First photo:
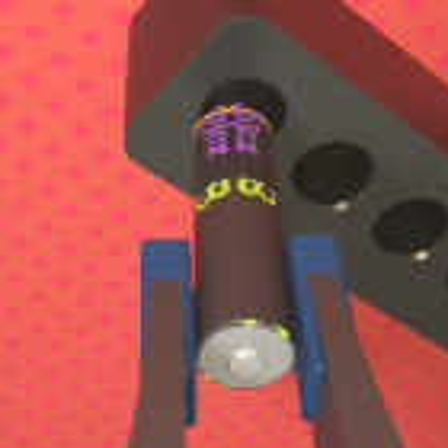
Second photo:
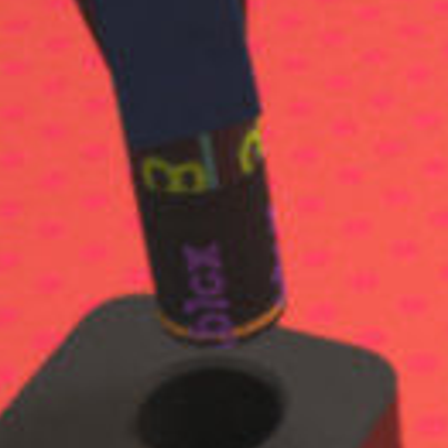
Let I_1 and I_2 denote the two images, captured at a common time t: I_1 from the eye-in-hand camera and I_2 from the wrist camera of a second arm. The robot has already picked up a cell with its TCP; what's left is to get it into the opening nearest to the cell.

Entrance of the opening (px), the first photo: (244, 117)
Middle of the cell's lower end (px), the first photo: (232, 134)
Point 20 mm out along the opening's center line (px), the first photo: (254, 181)
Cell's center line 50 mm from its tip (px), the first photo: (245, 358)
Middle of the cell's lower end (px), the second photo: (223, 310)
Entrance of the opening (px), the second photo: (207, 408)
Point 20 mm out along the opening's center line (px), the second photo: (187, 267)
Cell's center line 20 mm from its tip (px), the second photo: (196, 159)
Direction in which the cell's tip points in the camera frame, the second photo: [0.09, 0.76, 0.65]
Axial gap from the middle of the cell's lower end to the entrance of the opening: 10.7 mm
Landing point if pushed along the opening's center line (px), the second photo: (233, 383)
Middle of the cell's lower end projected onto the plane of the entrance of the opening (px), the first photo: (228, 102)

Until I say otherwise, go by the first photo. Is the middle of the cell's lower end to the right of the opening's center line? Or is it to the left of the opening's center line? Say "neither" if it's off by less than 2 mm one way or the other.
Left

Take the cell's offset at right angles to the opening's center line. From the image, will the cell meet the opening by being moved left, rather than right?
No

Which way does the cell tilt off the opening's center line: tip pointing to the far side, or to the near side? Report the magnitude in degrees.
Near side, 2°

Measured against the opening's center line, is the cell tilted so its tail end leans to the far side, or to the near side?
Far side

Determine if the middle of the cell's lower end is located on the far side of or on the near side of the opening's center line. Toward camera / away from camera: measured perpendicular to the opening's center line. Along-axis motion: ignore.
Near side

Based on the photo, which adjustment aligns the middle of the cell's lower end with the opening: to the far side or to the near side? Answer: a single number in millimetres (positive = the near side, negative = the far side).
-4.0

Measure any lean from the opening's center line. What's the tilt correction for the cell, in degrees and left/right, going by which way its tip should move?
2° left

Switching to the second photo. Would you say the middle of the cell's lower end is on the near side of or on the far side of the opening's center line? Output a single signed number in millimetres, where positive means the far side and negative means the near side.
3.6

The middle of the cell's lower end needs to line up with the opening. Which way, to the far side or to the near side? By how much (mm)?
Near side, 3.6 mm
